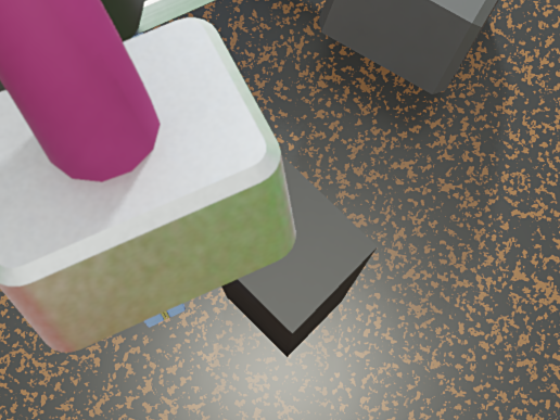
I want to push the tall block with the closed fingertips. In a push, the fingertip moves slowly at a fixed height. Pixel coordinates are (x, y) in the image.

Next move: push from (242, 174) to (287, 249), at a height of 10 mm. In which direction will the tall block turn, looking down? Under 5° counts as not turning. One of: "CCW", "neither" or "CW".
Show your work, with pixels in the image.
In the image, it goes mostly down.
The center of mass is at (285, 277). Projected to the push's height, it's at (284, 296).
The push's line passes right of the center of mass.
Pushing down, right of the center of mass, turns it clockwise.
Answer: CW
